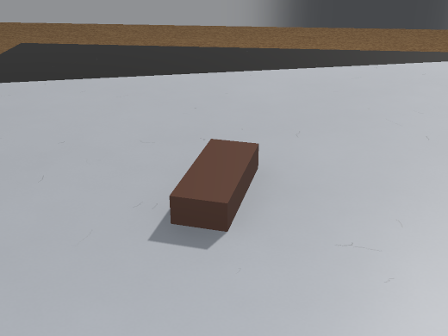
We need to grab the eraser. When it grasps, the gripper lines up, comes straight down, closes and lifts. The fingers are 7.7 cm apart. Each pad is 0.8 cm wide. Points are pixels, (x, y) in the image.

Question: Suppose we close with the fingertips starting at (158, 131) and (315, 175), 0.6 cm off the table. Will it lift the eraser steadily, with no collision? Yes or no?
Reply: No
